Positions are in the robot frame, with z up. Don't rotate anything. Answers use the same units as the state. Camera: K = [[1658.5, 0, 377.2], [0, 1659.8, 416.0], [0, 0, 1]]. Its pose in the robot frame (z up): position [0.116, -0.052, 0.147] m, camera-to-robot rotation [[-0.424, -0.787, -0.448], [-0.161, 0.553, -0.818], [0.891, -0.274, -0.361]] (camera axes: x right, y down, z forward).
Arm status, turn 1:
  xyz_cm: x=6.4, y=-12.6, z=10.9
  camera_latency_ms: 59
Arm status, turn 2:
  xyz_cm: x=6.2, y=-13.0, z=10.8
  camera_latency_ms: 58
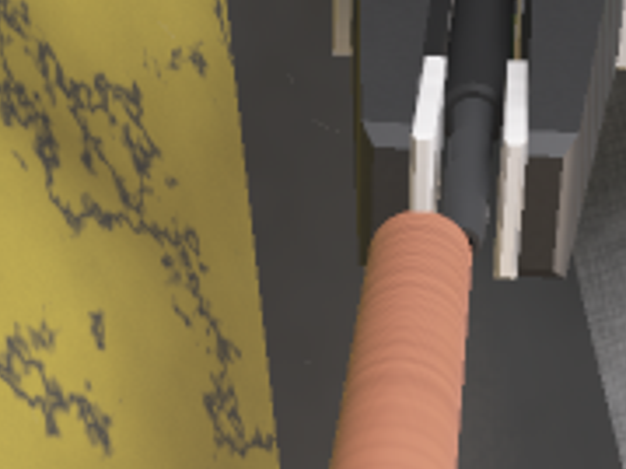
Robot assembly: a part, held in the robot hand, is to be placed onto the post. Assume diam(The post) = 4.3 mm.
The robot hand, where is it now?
x=6.2, y=-13.0, z=10.8
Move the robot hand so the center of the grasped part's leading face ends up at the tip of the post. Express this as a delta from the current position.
x=-0.1, y=-0.2, z=0.3
